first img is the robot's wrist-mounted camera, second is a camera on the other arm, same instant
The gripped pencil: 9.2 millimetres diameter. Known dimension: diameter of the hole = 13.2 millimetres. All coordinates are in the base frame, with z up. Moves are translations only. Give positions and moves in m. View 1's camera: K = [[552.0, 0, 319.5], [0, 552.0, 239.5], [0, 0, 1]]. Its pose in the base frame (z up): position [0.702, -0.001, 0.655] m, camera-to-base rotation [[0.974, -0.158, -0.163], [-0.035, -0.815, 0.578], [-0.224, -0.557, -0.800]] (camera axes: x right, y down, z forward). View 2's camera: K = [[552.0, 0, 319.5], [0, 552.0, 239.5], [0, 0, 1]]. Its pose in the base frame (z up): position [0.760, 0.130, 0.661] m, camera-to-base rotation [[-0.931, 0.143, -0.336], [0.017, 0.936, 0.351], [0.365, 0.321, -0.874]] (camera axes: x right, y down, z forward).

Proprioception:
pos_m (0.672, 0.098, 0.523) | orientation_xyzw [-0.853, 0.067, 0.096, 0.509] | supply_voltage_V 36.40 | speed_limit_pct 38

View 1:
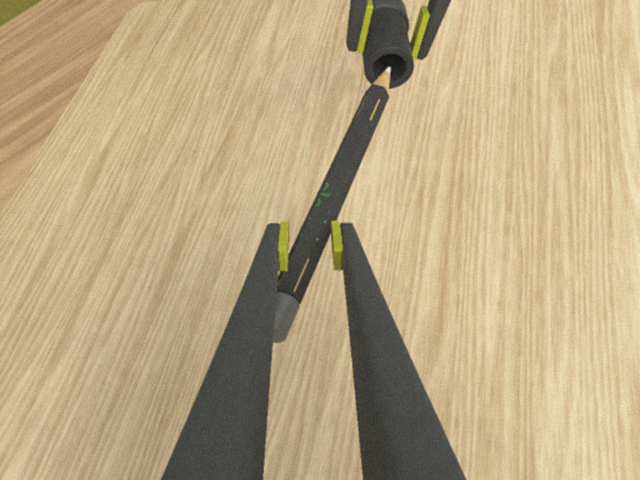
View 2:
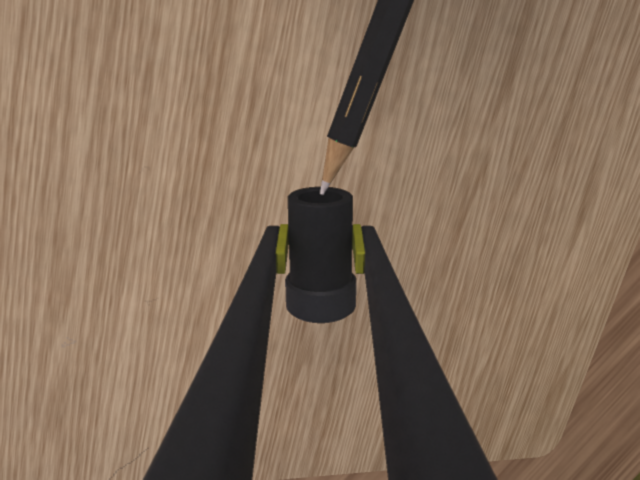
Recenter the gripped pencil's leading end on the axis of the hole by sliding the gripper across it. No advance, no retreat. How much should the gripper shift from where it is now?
(0.000, 0.000, -0.001)
